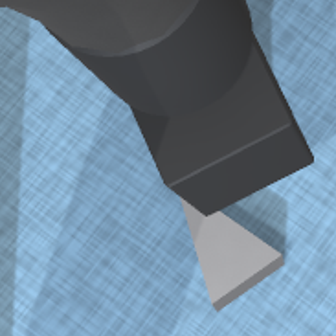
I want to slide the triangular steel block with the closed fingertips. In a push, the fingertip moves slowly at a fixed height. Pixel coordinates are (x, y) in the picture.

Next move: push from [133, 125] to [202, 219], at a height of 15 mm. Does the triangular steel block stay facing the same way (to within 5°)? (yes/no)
yes
